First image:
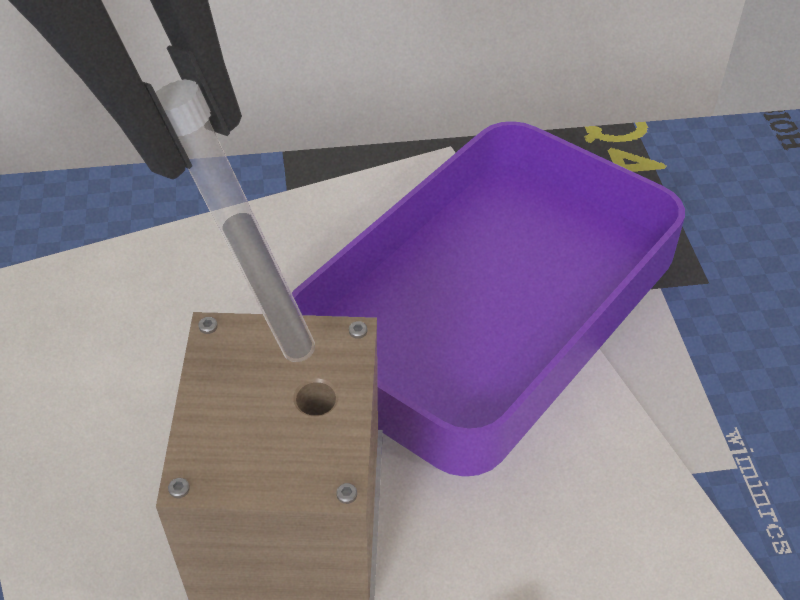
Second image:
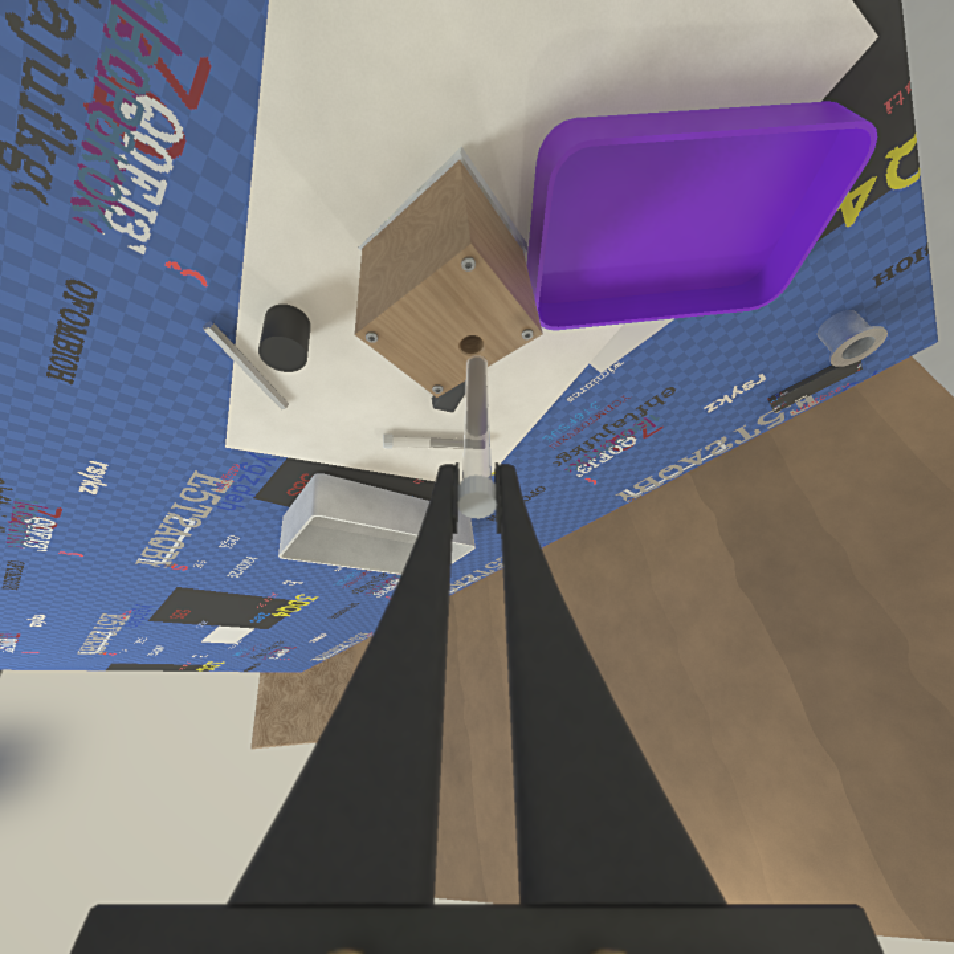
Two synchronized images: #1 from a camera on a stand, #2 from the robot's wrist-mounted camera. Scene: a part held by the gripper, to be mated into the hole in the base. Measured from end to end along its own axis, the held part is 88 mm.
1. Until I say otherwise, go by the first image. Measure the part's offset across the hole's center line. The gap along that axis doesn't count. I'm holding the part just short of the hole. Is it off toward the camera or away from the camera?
It's off away from the camera.
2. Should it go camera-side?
Yes.
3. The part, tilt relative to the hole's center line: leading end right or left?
Right
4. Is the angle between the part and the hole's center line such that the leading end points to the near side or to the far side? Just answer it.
Near side
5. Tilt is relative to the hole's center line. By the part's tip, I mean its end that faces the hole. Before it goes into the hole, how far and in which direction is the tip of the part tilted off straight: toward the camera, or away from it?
9° toward the camera
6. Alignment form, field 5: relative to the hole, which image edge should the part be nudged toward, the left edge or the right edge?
Right edge
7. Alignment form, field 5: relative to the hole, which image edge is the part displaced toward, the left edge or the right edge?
Left edge
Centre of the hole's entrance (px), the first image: (315, 397)
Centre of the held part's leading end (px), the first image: (300, 350)
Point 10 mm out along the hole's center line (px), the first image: (314, 377)
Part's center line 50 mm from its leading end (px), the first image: (235, 219)
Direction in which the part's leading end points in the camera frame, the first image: [0.26, 0.69, 0.68]
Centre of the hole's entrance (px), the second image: (472, 345)
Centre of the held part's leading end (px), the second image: (477, 363)
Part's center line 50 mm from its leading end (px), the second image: (477, 430)
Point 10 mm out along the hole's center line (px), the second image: (473, 360)
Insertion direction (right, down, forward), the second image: [-0.09, -0.85, 0.51]
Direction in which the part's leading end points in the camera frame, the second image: [0.00, -0.68, 0.74]
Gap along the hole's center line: 17.4 mm
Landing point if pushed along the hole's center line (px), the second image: (473, 336)
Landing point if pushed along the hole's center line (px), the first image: (304, 385)
